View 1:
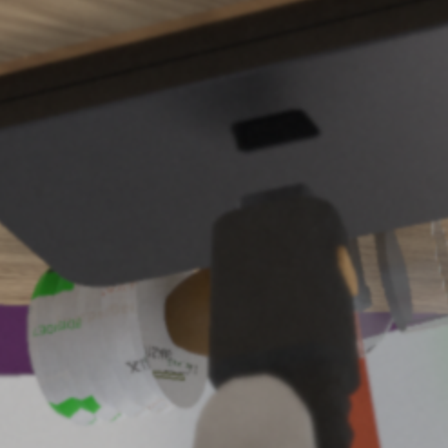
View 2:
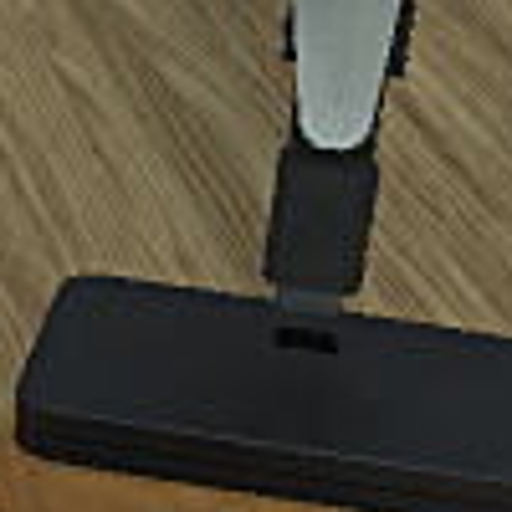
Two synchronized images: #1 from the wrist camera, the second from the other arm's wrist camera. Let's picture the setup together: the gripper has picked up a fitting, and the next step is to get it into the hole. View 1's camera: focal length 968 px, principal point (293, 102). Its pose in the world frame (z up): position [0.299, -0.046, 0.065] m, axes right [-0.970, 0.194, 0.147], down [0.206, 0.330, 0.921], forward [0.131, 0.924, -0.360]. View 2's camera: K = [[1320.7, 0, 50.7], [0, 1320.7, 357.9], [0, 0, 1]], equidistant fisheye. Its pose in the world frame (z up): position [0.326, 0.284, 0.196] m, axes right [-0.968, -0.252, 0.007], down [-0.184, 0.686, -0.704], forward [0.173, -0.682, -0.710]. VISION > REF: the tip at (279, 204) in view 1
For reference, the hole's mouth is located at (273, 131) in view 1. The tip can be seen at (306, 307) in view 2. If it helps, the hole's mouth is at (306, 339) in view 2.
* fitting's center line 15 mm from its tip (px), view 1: (282, 287)
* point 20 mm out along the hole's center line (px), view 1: (282, 247)
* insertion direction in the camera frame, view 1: [-0.08, -0.81, 0.58]
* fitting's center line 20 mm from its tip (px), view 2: (322, 207)
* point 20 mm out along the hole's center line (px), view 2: (322, 248)
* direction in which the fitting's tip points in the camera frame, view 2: [-0.09, 0.93, 0.37]
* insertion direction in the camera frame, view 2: [-0.06, 0.86, 0.51]
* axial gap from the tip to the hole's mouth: 9.8 mm
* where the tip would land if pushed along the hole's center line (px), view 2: (299, 351)
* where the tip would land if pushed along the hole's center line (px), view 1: (275, 150)
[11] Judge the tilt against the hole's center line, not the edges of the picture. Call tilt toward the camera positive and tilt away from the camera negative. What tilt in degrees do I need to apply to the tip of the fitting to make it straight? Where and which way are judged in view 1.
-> +9°
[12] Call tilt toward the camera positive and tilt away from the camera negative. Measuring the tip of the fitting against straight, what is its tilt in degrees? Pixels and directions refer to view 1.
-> -9°
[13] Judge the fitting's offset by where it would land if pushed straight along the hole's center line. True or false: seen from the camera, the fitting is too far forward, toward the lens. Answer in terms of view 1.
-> False
